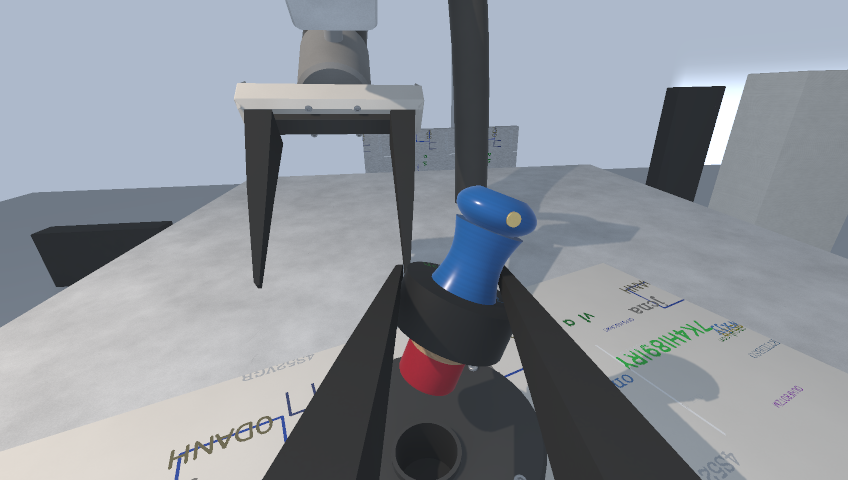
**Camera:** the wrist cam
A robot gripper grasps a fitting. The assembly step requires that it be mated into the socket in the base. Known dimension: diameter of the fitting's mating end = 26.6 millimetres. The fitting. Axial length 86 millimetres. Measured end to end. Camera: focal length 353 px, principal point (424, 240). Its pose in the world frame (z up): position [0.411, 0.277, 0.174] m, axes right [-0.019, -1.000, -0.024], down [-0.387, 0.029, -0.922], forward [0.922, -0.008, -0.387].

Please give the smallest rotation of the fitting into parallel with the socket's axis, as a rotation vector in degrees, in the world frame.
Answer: [-22, -10, 0]
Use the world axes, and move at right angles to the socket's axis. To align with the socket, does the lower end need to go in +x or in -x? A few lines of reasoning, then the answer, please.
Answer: Move right ≈ -0.9 mm, along [0.00, -1.00, 0.00]
Move away from the camera ≈ -15.6 mm, along [1.00, 0.00, 0.00]
x: -0.9 × 0.0 + -15.6 × 1.0 = -15.6 mm
So: -x
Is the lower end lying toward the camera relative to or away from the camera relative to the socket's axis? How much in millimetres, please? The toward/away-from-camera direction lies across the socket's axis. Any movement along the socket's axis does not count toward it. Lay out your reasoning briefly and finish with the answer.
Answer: Lower end at (426, 375), socket at (426, 449)
Gap along the axis ≈ 26.3 mm
Pushed straight in, it lands at (427, 418)
Its miss has a component of 30.8 px away from the camera
Scale that way ≈ 1.97 px/mm
Offset = 30.8 / 1.97 = 15.6 mm
So: away, 15.6 mm
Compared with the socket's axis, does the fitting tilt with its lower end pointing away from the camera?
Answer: no
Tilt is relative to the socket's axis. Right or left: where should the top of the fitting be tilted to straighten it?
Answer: left
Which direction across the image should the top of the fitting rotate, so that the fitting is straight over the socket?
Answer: Left
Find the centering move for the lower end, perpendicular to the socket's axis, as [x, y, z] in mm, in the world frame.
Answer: [-15.6, 1.0, 0.0]
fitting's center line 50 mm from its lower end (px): (469, 275)
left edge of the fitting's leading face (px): (399, 367)
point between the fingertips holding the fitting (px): (448, 268)
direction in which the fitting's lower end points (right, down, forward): [-0.35, 0.92, 0.19]
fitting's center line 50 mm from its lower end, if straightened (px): (423, 276)
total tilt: 25°
